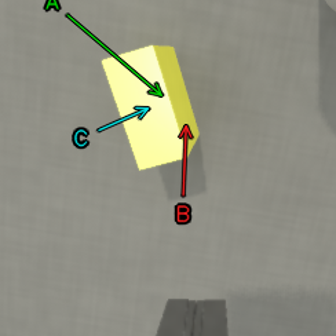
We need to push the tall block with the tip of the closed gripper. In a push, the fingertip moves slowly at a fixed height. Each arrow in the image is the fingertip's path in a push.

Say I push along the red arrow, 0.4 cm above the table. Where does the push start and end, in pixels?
From (183, 195) to (186, 126)

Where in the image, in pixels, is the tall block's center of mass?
(157, 102)

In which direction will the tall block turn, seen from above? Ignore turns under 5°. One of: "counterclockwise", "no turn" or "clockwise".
counterclockwise
